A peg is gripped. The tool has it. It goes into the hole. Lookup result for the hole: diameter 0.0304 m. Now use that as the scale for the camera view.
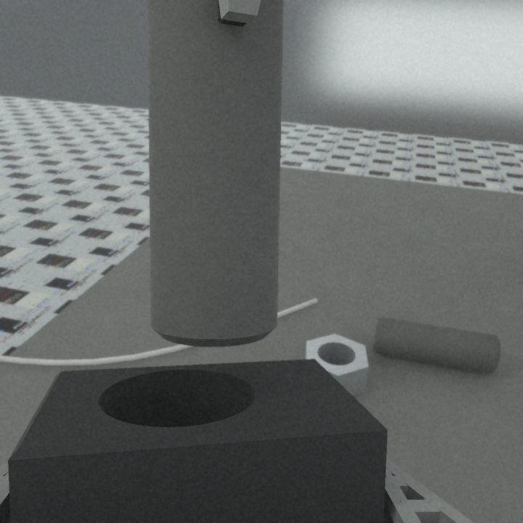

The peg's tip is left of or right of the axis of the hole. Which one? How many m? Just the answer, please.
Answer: 0.0071 m right
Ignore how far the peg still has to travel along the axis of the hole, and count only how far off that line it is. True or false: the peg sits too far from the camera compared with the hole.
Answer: True
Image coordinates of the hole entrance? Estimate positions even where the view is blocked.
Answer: (179, 394)
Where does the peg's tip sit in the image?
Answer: (214, 332)
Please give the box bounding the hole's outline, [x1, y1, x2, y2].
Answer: [98, 369, 255, 427]
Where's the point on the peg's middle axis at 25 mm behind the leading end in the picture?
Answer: (215, 211)
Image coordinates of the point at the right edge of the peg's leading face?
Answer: (267, 331)
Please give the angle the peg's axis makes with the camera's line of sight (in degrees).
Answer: 76
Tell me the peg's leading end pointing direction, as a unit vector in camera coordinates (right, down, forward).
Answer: [-0.02, 0.99, 0.11]
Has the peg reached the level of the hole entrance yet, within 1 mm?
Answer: No
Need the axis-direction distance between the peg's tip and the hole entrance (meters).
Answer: 0.0108
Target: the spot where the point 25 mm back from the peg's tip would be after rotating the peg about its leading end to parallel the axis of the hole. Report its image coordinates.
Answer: (215, 211)
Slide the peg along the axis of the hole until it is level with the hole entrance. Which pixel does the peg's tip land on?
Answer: (214, 382)
